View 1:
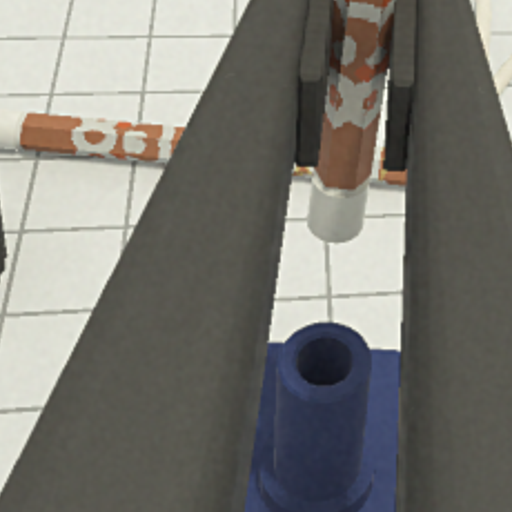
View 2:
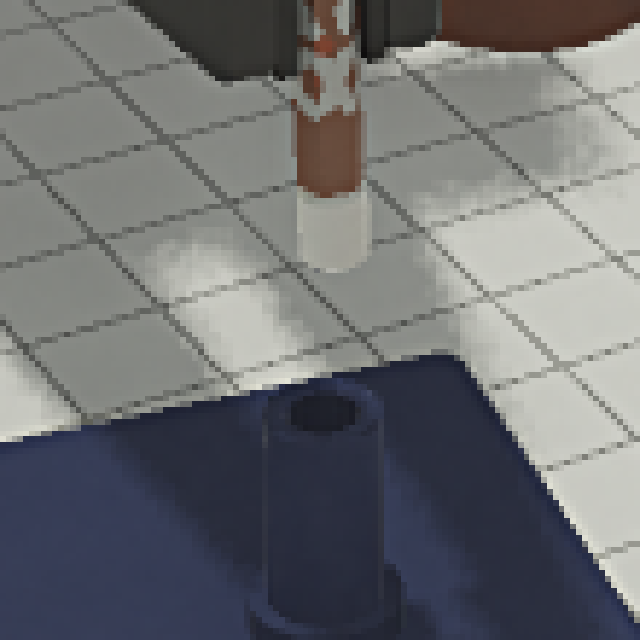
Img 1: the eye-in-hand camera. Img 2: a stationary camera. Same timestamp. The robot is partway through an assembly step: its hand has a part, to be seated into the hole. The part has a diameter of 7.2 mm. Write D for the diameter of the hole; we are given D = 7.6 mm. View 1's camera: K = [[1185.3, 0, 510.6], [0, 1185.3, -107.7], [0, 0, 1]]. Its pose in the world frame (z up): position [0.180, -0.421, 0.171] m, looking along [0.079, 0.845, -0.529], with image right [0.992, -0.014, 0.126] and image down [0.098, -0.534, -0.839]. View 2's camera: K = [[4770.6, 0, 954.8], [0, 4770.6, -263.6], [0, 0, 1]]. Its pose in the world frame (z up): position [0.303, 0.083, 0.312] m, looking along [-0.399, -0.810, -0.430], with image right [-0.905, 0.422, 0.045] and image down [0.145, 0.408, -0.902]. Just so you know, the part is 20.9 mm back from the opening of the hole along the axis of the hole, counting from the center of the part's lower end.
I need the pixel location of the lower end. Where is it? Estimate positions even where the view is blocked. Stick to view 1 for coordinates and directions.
(334, 227)
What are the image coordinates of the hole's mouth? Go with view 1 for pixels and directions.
(325, 359)
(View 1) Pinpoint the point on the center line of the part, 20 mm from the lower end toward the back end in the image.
(351, 107)
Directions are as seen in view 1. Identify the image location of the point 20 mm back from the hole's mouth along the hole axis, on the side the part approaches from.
(331, 258)
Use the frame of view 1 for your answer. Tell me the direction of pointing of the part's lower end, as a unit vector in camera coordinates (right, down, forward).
[-0.17, 0.86, 0.48]
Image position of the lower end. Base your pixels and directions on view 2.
(335, 257)
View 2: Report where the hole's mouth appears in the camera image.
(323, 409)
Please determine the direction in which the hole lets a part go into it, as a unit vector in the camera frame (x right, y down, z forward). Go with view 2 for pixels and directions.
[-0.05, 0.90, 0.43]
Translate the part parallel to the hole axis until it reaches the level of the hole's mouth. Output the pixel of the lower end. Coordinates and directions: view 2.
(337, 429)
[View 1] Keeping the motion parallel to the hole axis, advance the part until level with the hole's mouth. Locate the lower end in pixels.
(327, 332)
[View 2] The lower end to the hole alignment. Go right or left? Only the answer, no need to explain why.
Left
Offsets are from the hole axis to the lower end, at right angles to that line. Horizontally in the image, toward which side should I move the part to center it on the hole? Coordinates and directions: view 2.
The left.
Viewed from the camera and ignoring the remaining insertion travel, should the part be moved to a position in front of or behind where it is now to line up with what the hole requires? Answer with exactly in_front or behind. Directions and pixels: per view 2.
behind
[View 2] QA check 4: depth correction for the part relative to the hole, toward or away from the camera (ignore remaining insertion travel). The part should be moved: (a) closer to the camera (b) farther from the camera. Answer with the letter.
b
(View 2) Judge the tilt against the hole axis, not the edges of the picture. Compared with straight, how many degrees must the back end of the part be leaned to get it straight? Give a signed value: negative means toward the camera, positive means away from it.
+3.5°
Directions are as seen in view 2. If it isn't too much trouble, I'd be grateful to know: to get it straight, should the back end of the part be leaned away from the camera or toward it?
Away
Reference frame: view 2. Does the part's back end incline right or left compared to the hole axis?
Left
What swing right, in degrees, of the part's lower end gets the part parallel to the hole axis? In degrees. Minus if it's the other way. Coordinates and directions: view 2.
-1.8
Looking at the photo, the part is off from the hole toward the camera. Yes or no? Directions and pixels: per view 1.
No
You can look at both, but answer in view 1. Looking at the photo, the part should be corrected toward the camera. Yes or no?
Yes
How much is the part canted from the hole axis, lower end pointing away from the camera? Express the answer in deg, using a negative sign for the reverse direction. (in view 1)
-2.6
